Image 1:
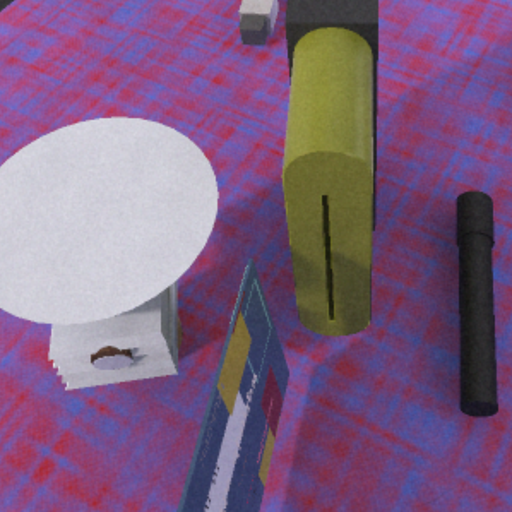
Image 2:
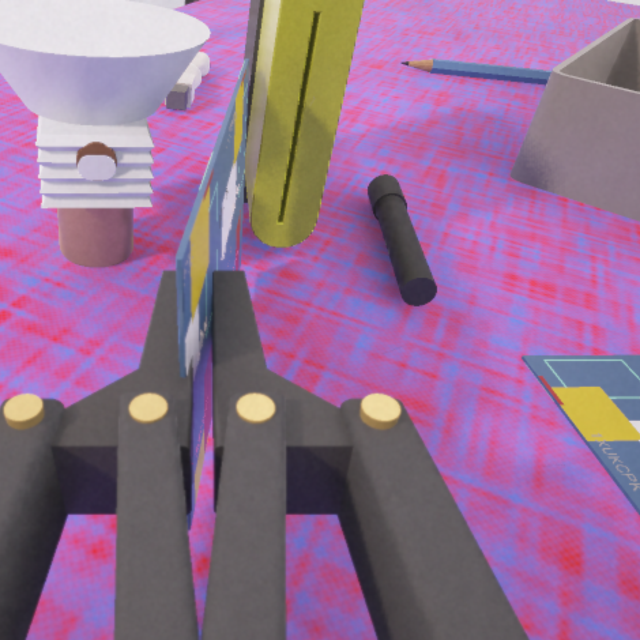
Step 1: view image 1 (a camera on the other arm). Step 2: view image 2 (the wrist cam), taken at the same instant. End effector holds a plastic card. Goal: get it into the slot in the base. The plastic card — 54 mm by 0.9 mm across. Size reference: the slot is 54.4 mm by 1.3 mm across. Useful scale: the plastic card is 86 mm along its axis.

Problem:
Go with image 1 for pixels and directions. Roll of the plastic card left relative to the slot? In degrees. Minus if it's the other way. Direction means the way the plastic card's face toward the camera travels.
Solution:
+5
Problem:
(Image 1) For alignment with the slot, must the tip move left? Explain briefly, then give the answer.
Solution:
Tip at (271, 320), slot at (328, 265)
Gap along the axis ≈ 10.3 mm
Pushed straight in, it lands at (275, 282)
Its miss has a component of 52.4 px left
Scale that way ≈ 4.12 px/mm
Offset = 52.4 / 4.12 = 12.7 mm
So: No
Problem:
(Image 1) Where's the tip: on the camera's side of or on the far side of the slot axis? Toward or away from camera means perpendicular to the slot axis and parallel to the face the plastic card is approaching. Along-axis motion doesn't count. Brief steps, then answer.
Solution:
Image 1: tip at (271, 320), slot at (328, 265)
Image 2: tip at (242, 171), slot at (297, 129)
Let g be the gap along the axis, d the offset away from image 1's camera, and s the offset to the right in image 1
s ≈ -12.7 mm
In image 1 it looks 13.4 mm out along the axis: 0.85 g + 0.53 d + 0.02 s = 13.4
In image 2 it looks 5.0 mm out along the axis: 0.37 g + 0.79 d + 0.49 s = 5.0
Solving: g = 10.2 mm, d = 9.4 mm
So: Far side
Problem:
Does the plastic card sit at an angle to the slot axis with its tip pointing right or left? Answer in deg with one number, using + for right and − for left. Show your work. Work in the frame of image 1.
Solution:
Tip at (271, 320)
30 mm back along its center line: (239, 448)
If it were straight, that would be at (259, 450)
The difference has a component of 19.8 px left
At about 4.71 px/mm, that's 19.8 / 4.71 = 4.2 mm
Its rear end leans asin(4.2 / 30) = 8° that way, so its tip points right
So: +8
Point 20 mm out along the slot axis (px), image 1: (325, 343)
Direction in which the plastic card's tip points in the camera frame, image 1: [0.18, -0.71, 0.68]
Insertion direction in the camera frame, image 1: [0.04, -0.71, 0.71]
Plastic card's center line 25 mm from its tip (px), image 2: (231, 218)
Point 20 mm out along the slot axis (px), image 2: (306, 161)
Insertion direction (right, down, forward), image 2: [0.00, -0.62, 0.79]
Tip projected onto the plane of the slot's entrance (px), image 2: (241, 155)
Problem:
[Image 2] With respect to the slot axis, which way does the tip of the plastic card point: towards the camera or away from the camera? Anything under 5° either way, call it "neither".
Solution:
neither
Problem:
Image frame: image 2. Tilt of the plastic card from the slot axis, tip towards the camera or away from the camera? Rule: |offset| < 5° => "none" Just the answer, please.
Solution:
none
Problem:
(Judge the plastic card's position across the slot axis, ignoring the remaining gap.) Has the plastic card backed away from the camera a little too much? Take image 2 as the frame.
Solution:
Yes
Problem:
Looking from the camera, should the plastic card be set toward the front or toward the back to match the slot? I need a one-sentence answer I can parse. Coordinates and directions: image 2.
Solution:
It should be set toward the front.
